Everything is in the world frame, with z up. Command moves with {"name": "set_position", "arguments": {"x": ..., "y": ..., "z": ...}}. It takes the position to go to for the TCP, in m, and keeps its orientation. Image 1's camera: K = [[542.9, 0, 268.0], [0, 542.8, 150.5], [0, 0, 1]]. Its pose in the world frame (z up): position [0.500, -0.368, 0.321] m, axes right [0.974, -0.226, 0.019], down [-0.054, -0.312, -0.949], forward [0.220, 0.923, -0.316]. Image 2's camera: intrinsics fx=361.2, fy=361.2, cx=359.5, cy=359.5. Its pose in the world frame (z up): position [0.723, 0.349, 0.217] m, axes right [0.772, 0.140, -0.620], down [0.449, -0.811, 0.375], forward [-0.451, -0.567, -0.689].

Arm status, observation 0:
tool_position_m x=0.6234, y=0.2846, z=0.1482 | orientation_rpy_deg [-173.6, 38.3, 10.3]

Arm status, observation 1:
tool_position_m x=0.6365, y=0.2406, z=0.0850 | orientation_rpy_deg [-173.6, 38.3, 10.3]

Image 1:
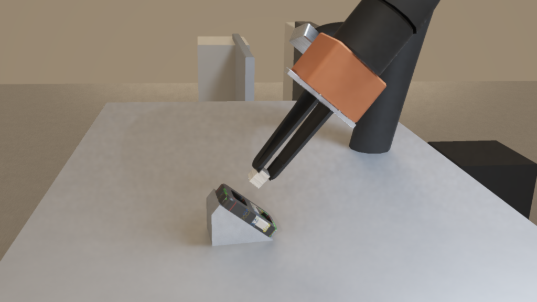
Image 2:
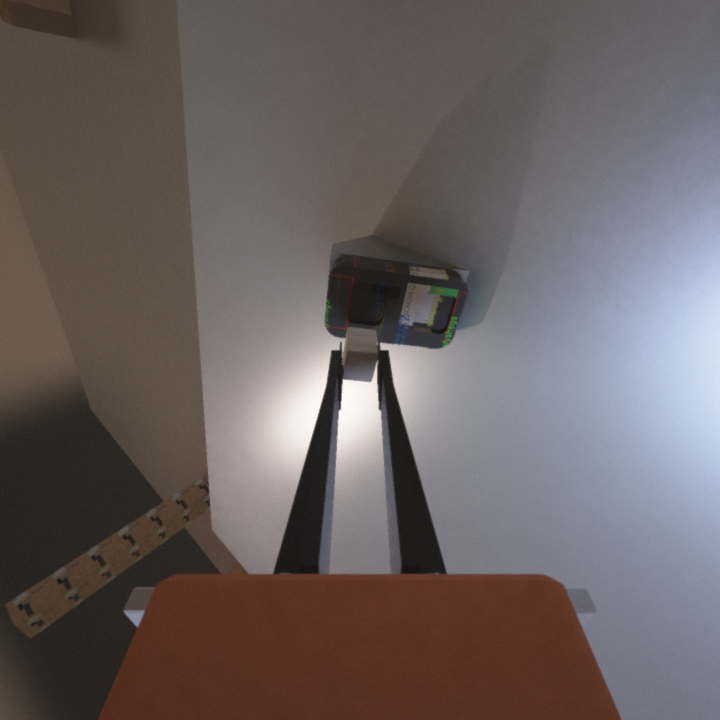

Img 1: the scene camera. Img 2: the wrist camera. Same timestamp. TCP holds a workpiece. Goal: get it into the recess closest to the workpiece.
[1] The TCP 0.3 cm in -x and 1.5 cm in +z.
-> {"name": "set_position", "arguments": {"x": 0.6335, "y": 0.2406, "z": 0.1000}}
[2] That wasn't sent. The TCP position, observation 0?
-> x=0.6234, y=0.2846, z=0.1482
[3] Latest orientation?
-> [-173.6, 38.3, 10.3]
